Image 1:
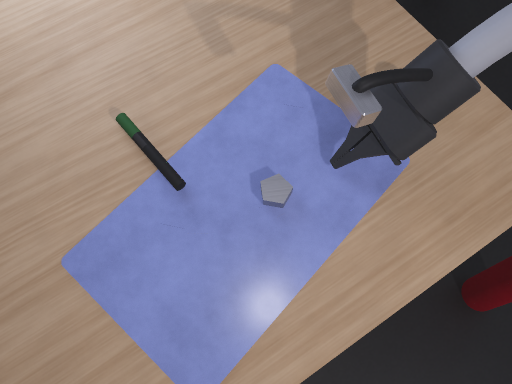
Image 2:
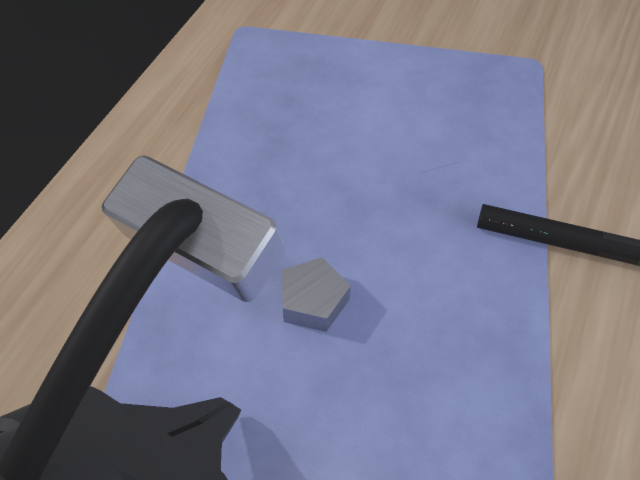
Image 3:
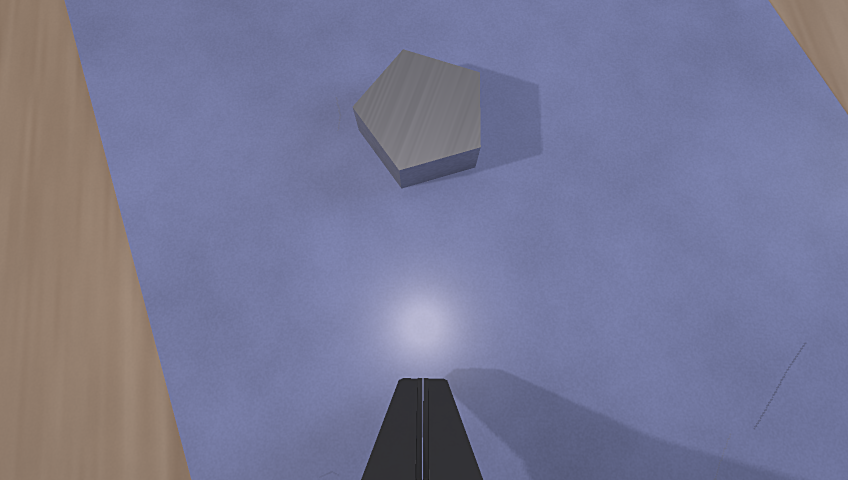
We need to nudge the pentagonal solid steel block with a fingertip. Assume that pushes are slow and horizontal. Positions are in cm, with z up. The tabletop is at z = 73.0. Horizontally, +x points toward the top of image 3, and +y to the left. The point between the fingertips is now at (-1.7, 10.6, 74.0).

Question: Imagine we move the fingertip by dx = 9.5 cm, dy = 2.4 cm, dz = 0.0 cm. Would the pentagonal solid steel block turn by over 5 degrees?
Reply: Yes.
